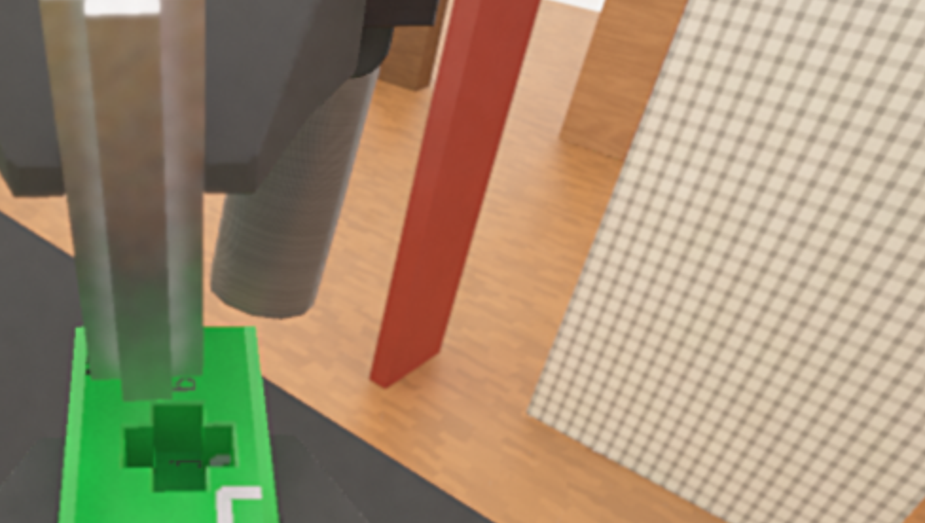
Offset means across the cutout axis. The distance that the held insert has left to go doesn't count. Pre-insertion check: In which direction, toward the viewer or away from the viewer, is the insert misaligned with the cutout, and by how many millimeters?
Away from the viewer, 4.5 mm
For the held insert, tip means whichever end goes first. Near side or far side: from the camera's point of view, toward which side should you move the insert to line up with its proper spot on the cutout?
Near side
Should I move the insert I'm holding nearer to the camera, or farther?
I should move it nearer.
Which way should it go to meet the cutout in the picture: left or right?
Right
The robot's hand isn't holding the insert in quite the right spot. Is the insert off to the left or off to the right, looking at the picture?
It's off to the left.
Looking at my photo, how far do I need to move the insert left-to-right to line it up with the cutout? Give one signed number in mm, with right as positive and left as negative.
+4.4 mm
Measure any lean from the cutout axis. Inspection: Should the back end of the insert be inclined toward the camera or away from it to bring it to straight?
The back end should be inclined 3° toward the camera.
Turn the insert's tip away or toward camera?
away
